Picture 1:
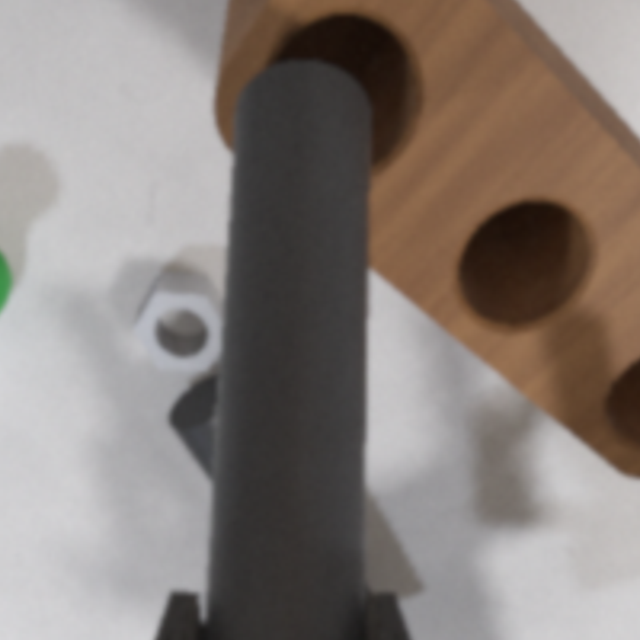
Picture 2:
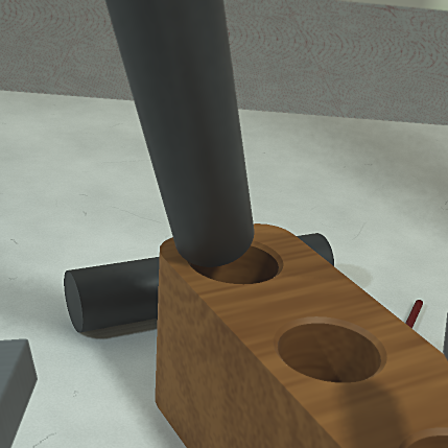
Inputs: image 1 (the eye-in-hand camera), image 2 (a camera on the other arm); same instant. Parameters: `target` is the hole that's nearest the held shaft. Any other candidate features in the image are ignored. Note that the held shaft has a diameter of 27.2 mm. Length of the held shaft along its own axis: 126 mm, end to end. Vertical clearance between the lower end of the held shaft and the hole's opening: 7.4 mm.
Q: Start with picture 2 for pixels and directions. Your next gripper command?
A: Swing the held shaft's back end 11° right and 25° away from the camera, pivoting on its leading end. Move the held shaft 7.8 mm right and 2.0 mm towards the camera. Then guide it straight in.
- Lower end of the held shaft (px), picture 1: (302, 119)
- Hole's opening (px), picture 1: (342, 101)
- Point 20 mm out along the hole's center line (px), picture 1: (346, 139)
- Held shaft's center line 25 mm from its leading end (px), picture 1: (298, 225)
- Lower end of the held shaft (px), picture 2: (214, 234)
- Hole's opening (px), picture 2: (235, 259)
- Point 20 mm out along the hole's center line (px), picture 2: (240, 203)
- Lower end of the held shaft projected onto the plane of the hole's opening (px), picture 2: (212, 254)
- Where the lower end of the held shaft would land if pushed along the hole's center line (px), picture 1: (302, 105)
